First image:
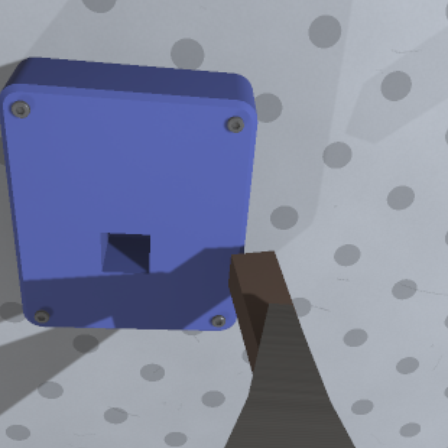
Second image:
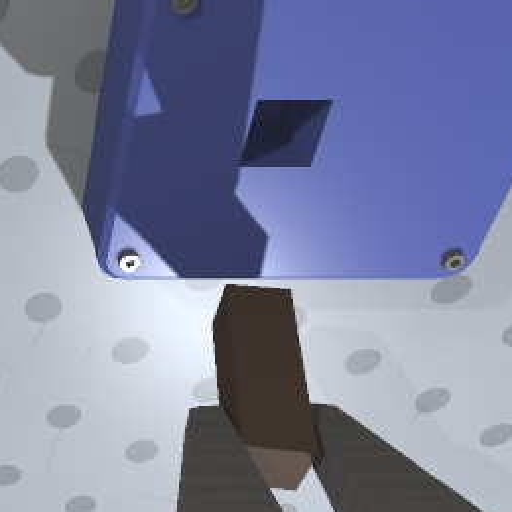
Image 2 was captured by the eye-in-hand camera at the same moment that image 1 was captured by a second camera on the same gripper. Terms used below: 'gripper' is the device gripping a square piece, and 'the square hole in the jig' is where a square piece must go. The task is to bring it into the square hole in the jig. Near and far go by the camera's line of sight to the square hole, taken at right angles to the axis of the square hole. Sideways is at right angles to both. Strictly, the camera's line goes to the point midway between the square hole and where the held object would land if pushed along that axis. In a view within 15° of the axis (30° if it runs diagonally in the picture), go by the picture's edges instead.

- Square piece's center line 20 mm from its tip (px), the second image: (260, 391)
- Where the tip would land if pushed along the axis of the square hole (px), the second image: (241, 288)
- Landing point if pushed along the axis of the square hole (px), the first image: (249, 256)
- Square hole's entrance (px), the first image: (125, 253)
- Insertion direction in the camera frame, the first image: [-0.10, -0.57, 0.82]
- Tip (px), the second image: (250, 306)
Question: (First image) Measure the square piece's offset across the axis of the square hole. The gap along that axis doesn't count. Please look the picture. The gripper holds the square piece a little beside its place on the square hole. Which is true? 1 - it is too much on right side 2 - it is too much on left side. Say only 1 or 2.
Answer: 1
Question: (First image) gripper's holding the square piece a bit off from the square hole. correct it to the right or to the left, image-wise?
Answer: to the left
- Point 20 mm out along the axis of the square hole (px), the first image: (118, 300)
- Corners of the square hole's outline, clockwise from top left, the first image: (100, 232), (150, 234), (149, 273), (101, 272)
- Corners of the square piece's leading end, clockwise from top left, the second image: (226, 282), (291, 289), (273, 329), (211, 323)
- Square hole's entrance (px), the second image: (284, 134)
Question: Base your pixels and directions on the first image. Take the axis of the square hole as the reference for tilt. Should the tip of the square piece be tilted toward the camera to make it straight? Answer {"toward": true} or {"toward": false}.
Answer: {"toward": false}
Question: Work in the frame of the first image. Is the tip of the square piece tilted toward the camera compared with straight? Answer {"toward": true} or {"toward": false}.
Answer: {"toward": true}
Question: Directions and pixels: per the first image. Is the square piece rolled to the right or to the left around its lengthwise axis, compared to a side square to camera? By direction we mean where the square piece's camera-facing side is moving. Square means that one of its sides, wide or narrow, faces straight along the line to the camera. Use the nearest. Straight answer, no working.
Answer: Right
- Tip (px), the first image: (250, 268)
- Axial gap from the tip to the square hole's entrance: 6 mm
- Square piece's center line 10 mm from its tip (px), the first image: (259, 295)
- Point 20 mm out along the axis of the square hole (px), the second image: (328, 196)
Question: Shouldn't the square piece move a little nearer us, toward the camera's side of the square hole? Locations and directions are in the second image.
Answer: Yes
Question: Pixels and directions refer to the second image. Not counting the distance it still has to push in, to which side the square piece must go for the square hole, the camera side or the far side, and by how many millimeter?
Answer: To the camera side, 27 mm.
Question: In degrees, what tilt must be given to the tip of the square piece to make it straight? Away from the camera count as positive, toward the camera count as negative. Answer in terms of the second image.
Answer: +2°
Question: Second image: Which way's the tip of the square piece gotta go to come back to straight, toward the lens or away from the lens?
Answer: Away
